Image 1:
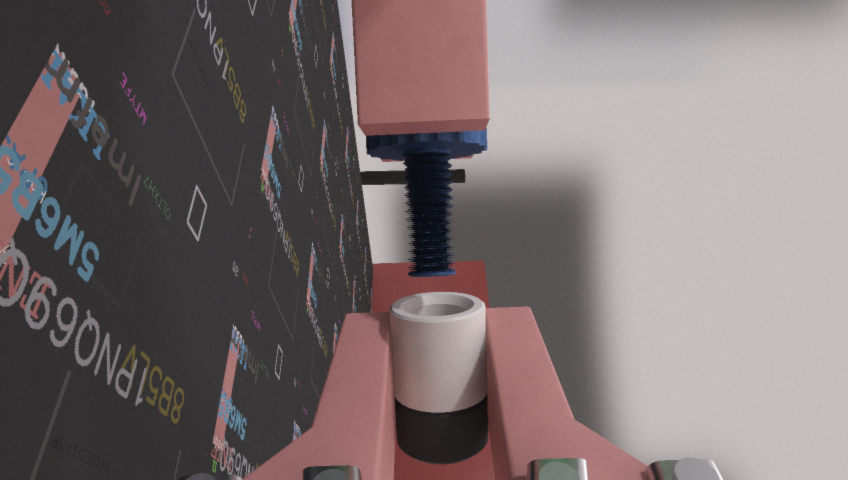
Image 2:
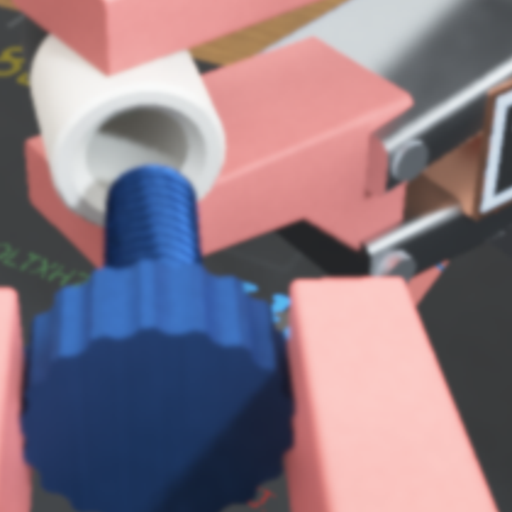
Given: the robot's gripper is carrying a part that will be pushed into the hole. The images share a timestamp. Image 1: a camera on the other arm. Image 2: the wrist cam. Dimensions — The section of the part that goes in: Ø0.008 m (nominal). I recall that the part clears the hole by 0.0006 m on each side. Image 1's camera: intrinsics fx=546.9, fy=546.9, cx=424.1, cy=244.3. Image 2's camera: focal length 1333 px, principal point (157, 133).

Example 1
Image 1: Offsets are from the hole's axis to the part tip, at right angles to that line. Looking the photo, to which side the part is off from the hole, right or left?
Left

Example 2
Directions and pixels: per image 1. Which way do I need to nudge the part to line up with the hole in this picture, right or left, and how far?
Right, 0.6 mm

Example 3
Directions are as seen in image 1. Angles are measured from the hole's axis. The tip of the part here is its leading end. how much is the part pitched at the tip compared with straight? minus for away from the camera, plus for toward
+10°

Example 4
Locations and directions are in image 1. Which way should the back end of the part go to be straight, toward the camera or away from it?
Toward the camera, by 10°.
